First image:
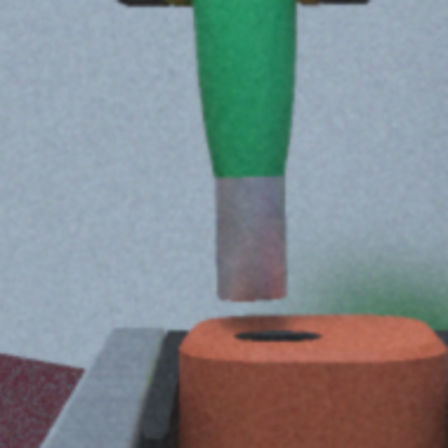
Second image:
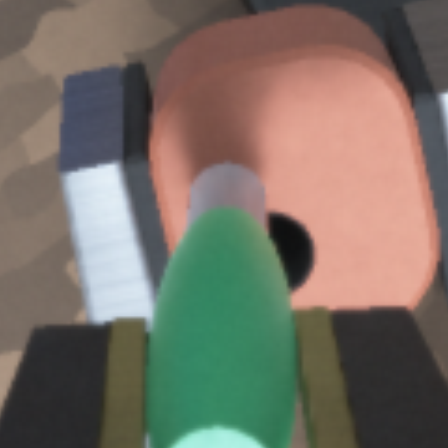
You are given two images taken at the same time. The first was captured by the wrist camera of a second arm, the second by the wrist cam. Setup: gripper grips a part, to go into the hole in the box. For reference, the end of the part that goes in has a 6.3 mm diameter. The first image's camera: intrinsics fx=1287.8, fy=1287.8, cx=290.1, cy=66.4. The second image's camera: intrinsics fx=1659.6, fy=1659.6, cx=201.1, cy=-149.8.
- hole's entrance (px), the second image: (270, 255)
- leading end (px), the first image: (252, 297)

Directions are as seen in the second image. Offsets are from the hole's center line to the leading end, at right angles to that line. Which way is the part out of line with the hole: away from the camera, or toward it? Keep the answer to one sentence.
It is out of line toward the camera.

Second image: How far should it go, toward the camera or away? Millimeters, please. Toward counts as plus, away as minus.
-6 mm
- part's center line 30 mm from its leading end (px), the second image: (222, 359)
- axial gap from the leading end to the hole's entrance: 3 mm
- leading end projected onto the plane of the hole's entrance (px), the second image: (227, 189)
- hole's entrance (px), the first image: (277, 336)
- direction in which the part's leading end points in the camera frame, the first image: [0.03, 1.00, -0.08]

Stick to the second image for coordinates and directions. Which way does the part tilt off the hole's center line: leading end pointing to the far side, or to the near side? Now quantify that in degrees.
0°
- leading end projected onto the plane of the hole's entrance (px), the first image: (252, 326)
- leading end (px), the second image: (227, 199)

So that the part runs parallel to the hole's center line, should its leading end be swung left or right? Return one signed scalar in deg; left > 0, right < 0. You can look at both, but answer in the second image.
2
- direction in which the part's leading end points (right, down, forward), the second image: [0.03, -0.13, 0.99]

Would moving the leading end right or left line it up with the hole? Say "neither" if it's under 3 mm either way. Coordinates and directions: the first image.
neither

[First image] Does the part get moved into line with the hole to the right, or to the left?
right
